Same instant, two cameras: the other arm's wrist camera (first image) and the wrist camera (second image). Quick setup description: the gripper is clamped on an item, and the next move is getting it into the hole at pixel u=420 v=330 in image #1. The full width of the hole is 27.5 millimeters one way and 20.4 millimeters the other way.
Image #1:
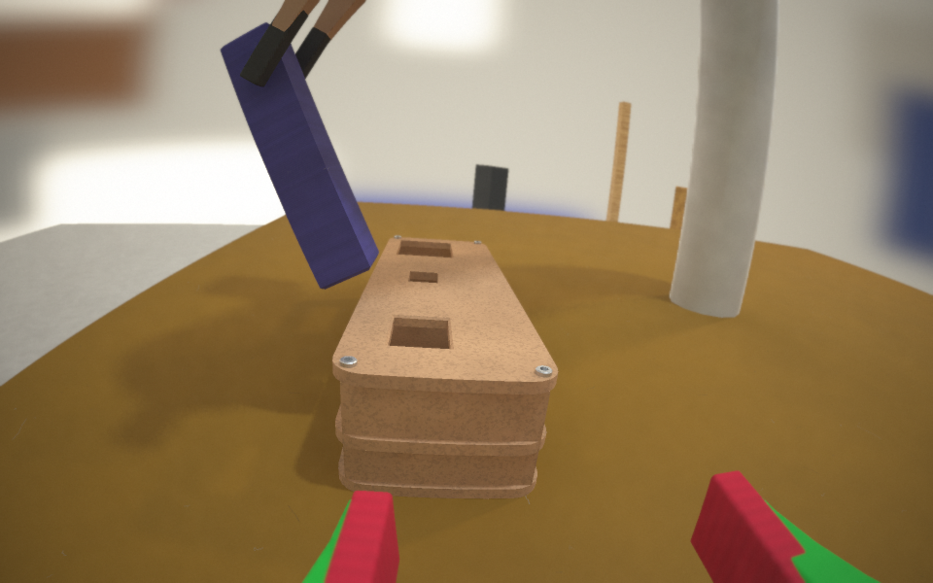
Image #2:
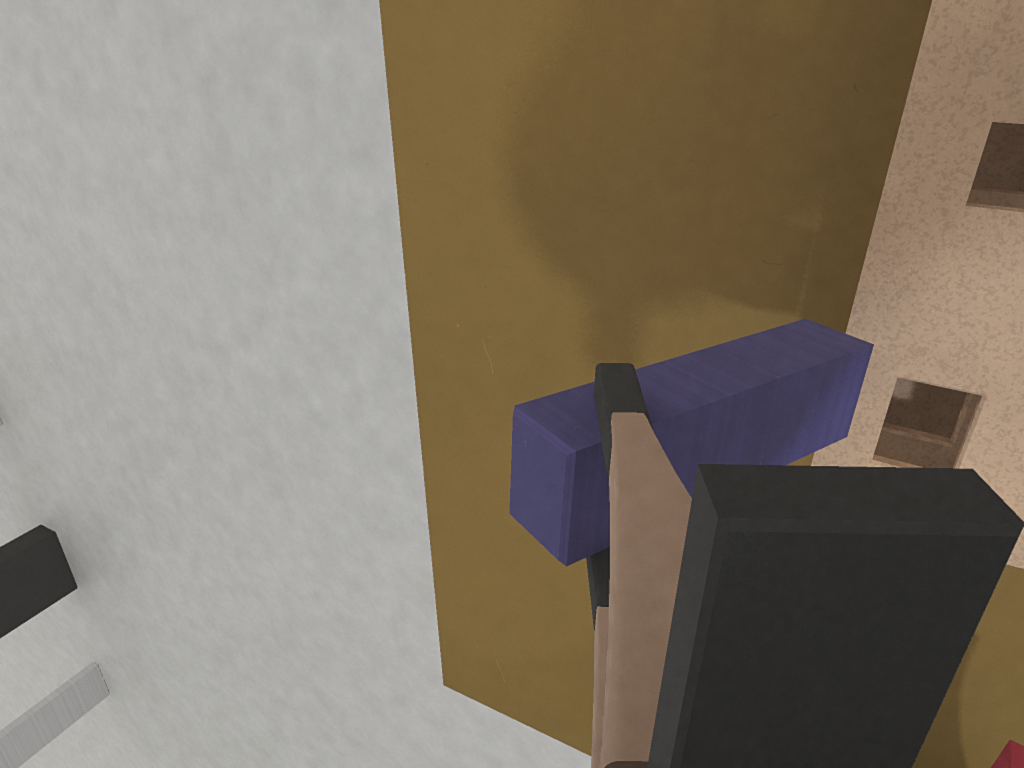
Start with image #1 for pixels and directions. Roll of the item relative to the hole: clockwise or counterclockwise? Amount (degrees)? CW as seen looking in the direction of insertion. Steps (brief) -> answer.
Across its tip, its midline runs from [332, 280] to [373, 262]
Matched to the hole, that would run from [332, 280] to [373, 262]
So it's rolled about 0°
=> 0°
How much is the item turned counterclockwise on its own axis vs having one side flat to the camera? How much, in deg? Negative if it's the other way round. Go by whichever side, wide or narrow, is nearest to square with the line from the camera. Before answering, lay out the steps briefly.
Across its tip, its midline runs from [332, 280] to [373, 262]
Square to the camera, that would run from [331, 282] to [373, 262]
So it's rolled about 15° clockwise
=> -15
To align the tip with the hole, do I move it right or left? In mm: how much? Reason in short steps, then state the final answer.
Tip at [352, 271], hole at [420, 330]
Gap along the axis ≈ 15.0 mm
Pushed straight in, it lands at [352, 309]
Its miss has a component of 68.4 px left
Scale that way ≈ 2.73 px/mm
Offset = 68.4 / 2.73 = 25.1 mm
=> 25.1 mm right
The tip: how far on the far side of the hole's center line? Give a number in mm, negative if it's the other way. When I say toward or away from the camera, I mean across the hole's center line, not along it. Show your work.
Image #1: tip at [352, 271], hole at [420, 330]
Image #2: tip at [828, 376], hole at [924, 430]
Let g be the gap along the axis, d the offset away from image #1's camera, and s the offset to the right in image #1
s ≈ -25.1 mm
In image #1 it looks 20.2 mm out along the axis: 0.93 g + 0.37 d + 0.03 s = 20.2
In image #2 it looks -12.4 mm out along the axis: 0.46 g - 0.88 d + 0.1 s = -12.4
Solving: g = 14.9 mm, d = 19.1 mm
=> +19.1
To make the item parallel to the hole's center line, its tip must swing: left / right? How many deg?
27° left
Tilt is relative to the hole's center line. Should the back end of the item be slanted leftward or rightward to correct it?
It should be slanted rightward.
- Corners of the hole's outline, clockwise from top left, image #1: [394, 315], [447, 318], [450, 348], [387, 344]
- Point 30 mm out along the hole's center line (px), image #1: [425, 245]
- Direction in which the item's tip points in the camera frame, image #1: [0.37, 0.89, 0.27]
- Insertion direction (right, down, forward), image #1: [-0.09, 0.96, 0.28]
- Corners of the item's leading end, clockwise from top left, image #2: [810, 323], [871, 346], [846, 429], [791, 403]
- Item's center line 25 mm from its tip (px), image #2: [768, 399]
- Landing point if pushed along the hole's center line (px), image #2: [836, 355]
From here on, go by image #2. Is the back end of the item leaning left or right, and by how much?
Left, 27°
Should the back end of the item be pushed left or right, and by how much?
Right, 27°
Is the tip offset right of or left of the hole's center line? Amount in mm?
25.3 mm left
